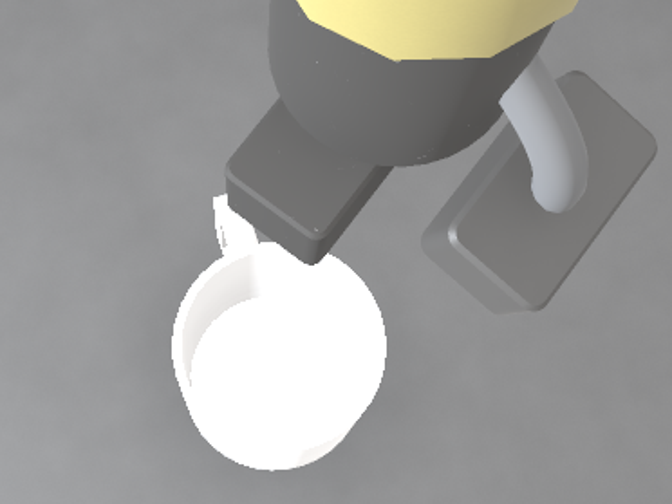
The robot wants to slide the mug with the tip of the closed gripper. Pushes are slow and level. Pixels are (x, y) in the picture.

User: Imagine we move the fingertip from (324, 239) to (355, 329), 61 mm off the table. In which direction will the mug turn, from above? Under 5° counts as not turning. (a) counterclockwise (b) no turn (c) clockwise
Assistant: c
